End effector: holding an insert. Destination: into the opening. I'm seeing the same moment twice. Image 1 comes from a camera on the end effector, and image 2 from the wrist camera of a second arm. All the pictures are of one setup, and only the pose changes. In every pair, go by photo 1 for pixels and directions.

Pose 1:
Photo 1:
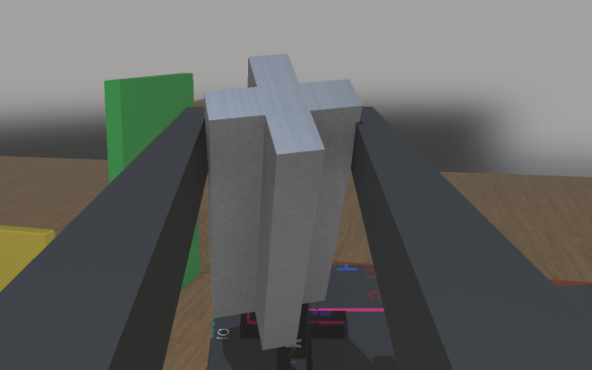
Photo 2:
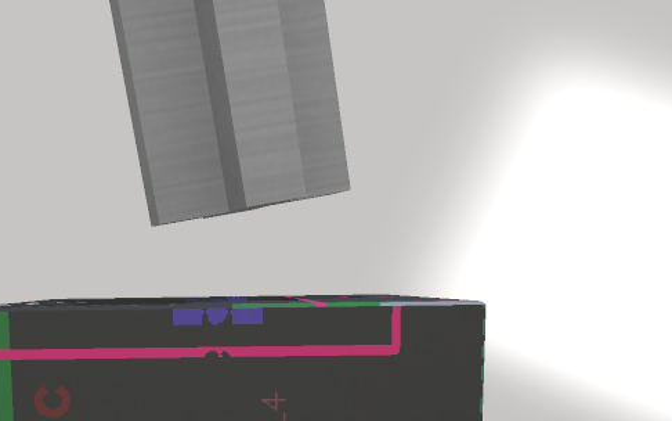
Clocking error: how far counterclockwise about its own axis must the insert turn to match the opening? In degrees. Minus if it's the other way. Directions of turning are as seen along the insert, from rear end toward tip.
-12
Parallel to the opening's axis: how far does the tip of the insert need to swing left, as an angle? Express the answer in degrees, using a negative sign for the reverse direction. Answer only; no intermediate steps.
-3
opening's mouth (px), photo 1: (293, 324)
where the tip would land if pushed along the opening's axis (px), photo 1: (268, 327)

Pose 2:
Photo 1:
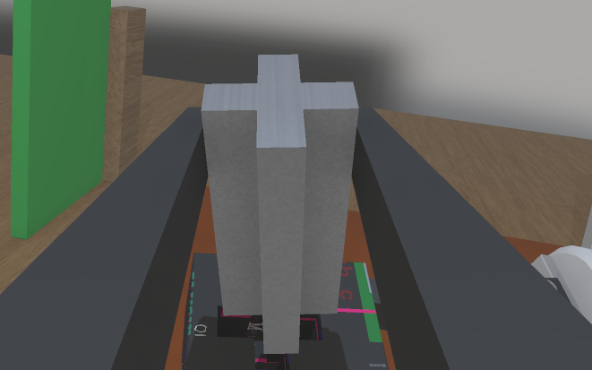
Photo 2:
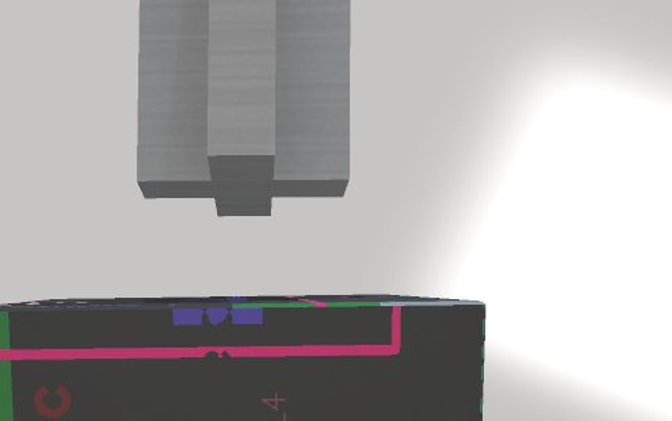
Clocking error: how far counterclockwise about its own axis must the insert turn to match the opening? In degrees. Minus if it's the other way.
3
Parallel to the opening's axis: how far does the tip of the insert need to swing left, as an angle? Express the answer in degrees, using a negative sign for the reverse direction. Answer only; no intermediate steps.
10
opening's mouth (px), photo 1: (270, 323)
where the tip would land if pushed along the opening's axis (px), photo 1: (269, 330)
